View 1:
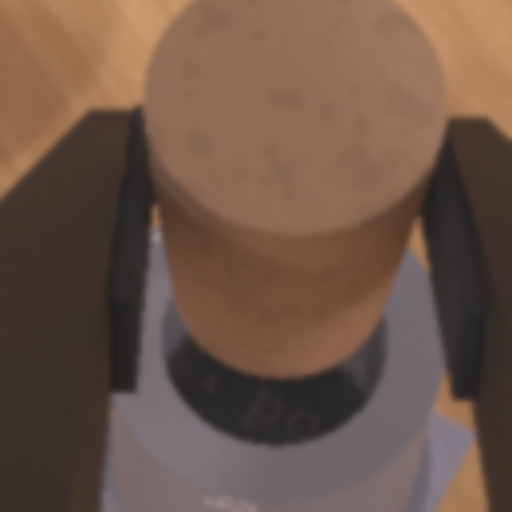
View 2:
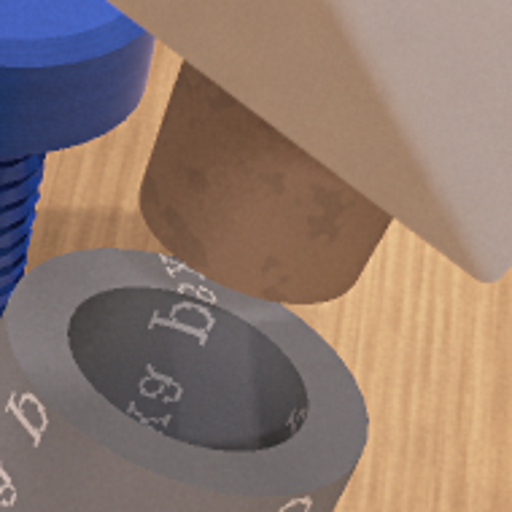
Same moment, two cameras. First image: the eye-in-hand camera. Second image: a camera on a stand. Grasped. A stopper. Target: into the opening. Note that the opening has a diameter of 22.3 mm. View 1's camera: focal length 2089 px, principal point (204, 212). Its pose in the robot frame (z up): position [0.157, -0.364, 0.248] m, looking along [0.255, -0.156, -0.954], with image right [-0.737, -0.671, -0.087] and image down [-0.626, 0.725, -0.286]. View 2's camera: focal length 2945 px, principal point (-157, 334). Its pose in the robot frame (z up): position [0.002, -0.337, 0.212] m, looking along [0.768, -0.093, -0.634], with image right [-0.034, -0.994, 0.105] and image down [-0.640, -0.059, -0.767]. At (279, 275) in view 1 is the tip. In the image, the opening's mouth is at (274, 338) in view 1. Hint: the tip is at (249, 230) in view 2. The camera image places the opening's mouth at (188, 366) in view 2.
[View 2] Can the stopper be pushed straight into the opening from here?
Yes. It's lined up and straight, so guide it straight in.
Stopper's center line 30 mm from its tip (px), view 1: (293, 119)
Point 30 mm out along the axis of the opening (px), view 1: (286, 203)
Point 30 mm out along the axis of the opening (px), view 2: (315, 86)
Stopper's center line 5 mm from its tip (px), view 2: (270, 183)
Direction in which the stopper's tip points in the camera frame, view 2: [-0.28, 0.77, 0.58]
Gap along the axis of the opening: 15.1 mm
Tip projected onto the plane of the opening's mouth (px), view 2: (187, 366)
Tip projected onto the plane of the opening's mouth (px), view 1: (274, 338)
